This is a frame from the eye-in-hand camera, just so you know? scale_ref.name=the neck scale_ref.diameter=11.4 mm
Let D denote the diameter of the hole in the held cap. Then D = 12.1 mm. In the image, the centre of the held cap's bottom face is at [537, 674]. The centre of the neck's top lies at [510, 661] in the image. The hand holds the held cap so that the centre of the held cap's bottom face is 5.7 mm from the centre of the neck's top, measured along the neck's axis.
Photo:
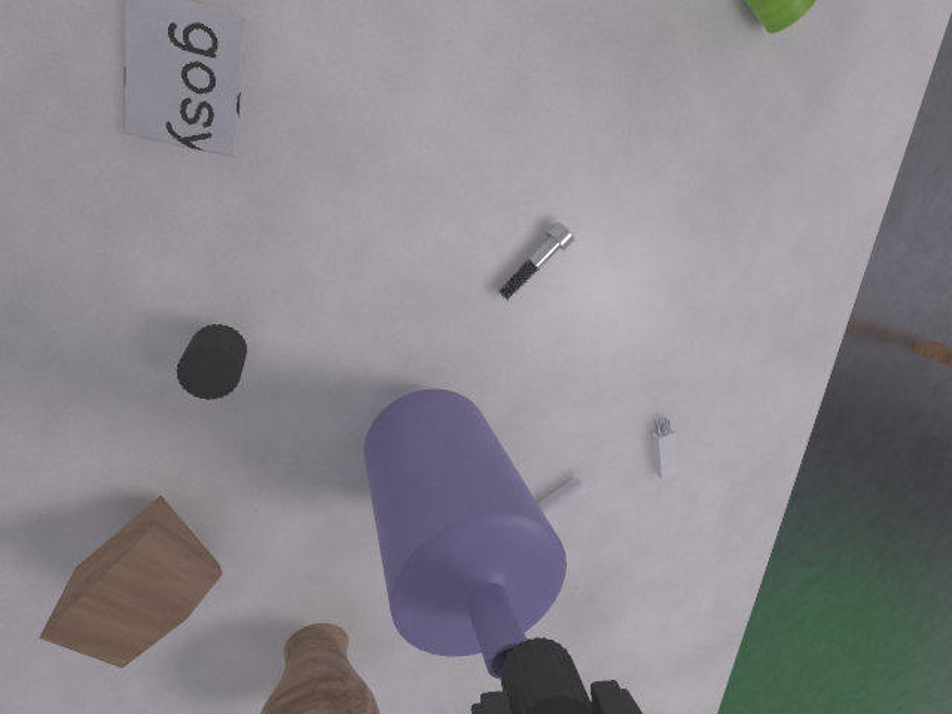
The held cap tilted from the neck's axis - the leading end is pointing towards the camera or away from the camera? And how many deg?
Away, 25°

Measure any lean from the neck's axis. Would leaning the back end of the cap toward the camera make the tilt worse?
Yes

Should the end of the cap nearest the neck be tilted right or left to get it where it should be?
left

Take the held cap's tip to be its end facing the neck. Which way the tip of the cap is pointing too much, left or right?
It points too much to the right.

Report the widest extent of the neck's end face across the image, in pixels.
49 px

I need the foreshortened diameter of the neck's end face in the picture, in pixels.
31 px

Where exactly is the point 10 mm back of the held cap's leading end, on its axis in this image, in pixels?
[546, 703]

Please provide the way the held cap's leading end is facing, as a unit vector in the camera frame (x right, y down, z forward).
[-0.07, -0.01, 1.00]

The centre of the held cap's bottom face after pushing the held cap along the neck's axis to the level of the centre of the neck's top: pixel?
[528, 653]

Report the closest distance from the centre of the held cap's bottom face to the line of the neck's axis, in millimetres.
5 mm
